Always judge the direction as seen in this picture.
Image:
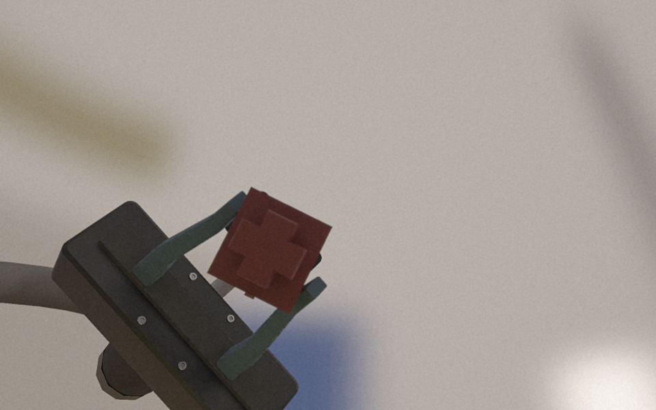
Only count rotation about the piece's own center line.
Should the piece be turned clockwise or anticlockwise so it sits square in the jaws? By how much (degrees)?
22 deg clockwise
